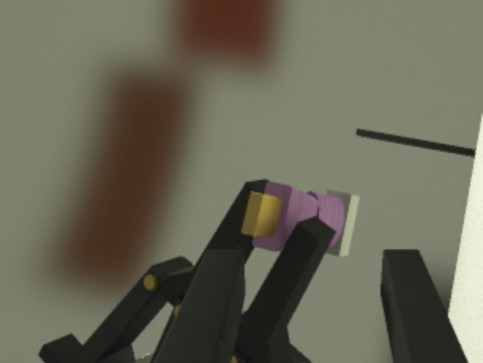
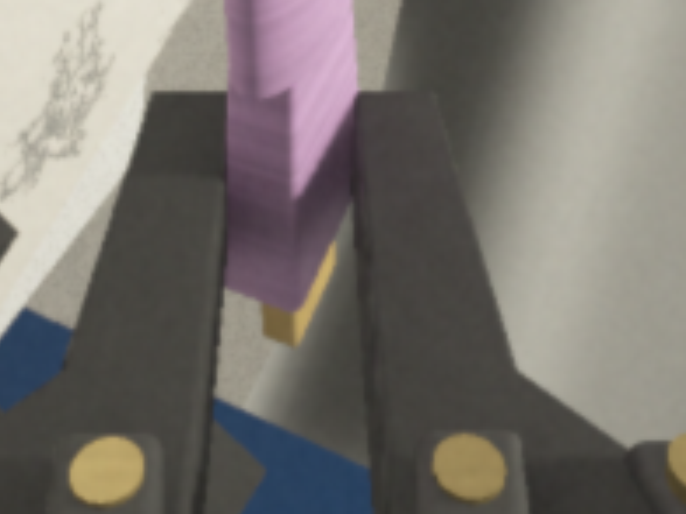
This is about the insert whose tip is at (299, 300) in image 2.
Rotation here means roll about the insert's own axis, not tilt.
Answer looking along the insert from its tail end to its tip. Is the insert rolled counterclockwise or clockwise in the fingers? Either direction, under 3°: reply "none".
clockwise
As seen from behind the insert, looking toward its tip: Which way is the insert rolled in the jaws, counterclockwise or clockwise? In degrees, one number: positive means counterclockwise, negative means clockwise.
-23
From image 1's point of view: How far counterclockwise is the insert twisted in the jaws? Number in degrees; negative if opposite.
23
